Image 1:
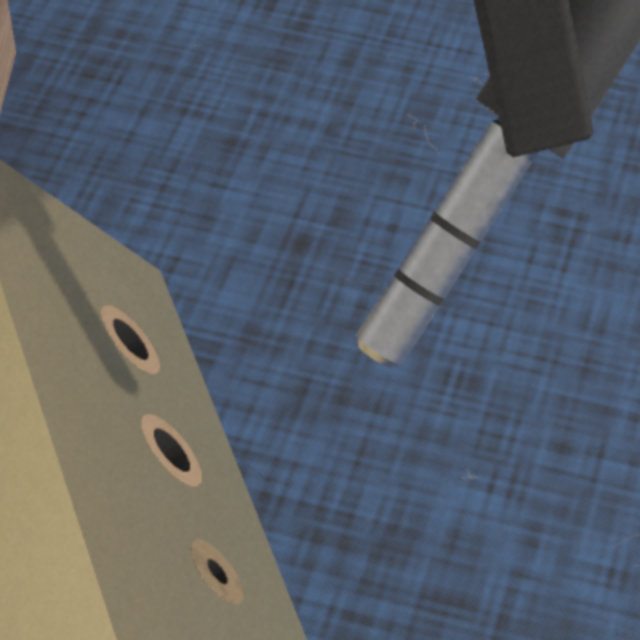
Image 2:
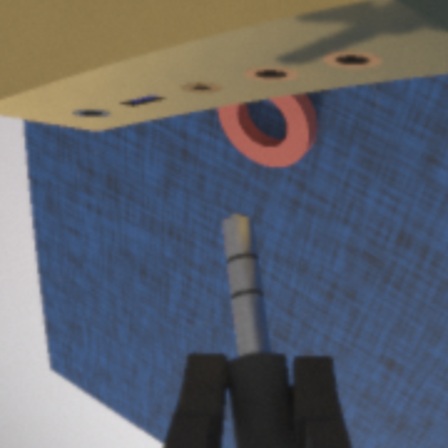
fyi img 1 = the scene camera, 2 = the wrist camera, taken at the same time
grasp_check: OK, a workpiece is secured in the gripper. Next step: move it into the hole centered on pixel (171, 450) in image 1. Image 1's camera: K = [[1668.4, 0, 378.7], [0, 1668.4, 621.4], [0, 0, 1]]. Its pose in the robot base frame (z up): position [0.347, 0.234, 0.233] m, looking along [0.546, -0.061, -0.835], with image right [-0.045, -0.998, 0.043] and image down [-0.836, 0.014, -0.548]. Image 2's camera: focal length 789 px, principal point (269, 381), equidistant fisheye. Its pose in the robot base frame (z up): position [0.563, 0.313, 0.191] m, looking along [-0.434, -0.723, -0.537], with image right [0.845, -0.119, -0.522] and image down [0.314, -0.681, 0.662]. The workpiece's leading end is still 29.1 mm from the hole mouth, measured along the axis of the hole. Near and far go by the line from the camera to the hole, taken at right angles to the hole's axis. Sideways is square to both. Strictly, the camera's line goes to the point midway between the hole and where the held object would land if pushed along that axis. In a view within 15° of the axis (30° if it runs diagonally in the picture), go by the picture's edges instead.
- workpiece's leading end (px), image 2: (237, 218)
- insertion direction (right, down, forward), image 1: [-0.77, 0.54, 0.33]
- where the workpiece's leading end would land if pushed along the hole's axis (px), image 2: (241, 79)
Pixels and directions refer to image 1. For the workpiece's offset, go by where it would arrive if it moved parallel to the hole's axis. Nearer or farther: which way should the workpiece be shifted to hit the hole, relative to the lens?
Farther
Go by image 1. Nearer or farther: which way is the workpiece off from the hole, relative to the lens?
Nearer
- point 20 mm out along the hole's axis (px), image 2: (268, 171)
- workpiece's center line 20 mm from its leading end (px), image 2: (249, 311)
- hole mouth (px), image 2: (271, 74)
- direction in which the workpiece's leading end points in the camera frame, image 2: [-0.13, -0.97, 0.20]
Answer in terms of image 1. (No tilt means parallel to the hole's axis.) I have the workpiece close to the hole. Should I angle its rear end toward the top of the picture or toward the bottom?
Bottom
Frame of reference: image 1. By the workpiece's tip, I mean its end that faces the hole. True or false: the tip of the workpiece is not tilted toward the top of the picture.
True
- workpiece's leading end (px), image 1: (374, 356)
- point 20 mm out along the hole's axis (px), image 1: (293, 354)
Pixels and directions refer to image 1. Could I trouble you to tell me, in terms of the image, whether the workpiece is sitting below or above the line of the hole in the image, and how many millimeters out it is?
Below, 6 mm
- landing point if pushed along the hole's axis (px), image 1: (189, 498)
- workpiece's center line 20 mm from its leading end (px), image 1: (469, 207)
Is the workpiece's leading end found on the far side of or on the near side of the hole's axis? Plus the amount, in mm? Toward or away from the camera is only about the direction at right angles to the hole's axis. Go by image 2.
5 mm to the far side
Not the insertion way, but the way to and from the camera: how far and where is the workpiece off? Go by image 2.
5 mm too far from the camera
